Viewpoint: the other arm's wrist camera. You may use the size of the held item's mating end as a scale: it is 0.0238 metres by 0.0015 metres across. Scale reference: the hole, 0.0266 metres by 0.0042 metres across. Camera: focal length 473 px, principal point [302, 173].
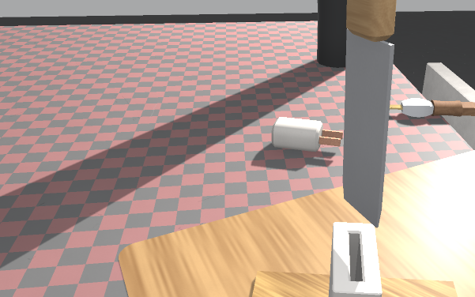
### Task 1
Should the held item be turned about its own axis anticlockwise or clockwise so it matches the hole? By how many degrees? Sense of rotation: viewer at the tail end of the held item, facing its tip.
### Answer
Clockwise, 31°
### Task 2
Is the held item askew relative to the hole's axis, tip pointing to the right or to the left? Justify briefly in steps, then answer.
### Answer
Tip at [360, 212]
50 mm back along its center line: [366, 87]
If it were straight, that would be at [372, 88]
The difference has a component of 5.9 px to the left
At about 3.08 px/mm, that's 5.9 / 3.08 = 1.9 mm
Its tail end leans asin(1.9 / 50) = 2° that way, so its tip points to the right
Final answer: Right
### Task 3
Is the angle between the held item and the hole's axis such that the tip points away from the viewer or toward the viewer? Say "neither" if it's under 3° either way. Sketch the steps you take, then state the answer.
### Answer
If it were straight, the held item would be seen about 55° from end-on
It's seen about 55° from end-on
Its tail end leans 55 - 55 = 0°
Final answer: neither
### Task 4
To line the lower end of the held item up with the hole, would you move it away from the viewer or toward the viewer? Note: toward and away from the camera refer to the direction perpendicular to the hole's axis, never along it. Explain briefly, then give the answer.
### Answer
Tip at [360, 212], hole at [355, 254]
Gap along the axis ≈ 9.3 mm
Pushed straight in, it lands at [358, 231]
Its miss has a component of 22.7 px away from the viewer
Scale that way ≈ 1.67 px/mm
Offset = 22.7 / 1.67 = 13.6 mm
Final answer: Toward
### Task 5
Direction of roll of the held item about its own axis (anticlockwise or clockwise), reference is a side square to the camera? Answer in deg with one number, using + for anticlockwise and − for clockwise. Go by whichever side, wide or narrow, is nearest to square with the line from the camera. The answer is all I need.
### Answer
35
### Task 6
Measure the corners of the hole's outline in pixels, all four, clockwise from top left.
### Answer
[348, 231], [359, 232], [362, 280], [350, 279]
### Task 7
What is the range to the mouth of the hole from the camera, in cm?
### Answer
17.7 cm
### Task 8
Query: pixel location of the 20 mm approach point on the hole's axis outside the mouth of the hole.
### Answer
[359, 209]
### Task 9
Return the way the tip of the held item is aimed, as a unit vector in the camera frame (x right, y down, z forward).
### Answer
[0.02, 0.86, 0.50]
